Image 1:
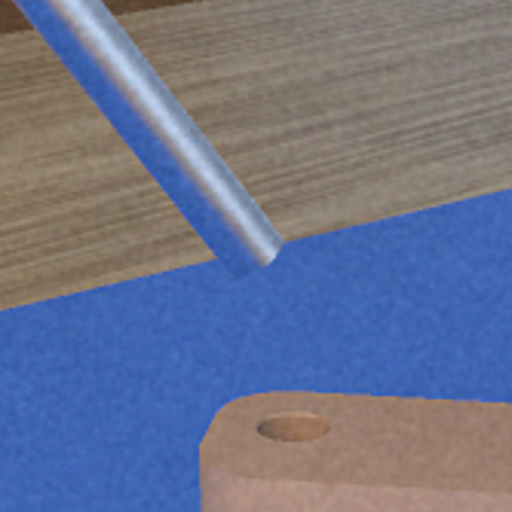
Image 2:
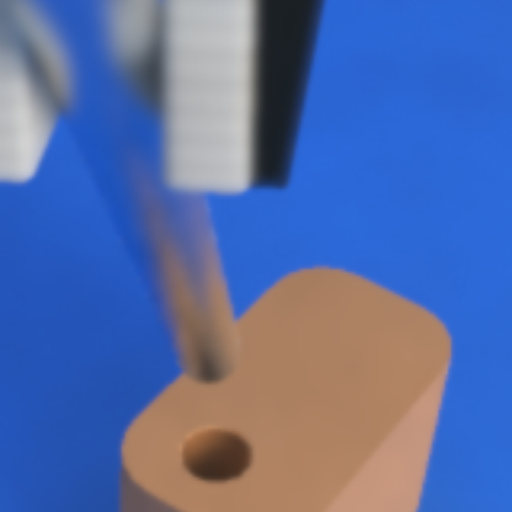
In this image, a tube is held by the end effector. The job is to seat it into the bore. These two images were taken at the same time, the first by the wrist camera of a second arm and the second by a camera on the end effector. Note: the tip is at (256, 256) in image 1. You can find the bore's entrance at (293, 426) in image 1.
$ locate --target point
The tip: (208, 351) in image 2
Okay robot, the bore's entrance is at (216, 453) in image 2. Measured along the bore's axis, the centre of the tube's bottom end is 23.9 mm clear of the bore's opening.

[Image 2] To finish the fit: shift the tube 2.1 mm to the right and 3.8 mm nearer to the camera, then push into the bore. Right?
No. That move goes the wrong way. Swing the tube's rear end 4 degrees to the right and 35 degrees further from the camera, pivoting on its tip. Move the tube 2.1 mm to the right and 3.8 mm further from the camera. Then push it straight in.
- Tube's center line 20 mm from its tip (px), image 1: (164, 137)
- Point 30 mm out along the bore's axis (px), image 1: (289, 212)
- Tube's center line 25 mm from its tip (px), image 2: (194, 309)
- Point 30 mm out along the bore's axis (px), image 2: (228, 296)
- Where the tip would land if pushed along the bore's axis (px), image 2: (199, 473)
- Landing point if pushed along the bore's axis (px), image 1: (261, 425)
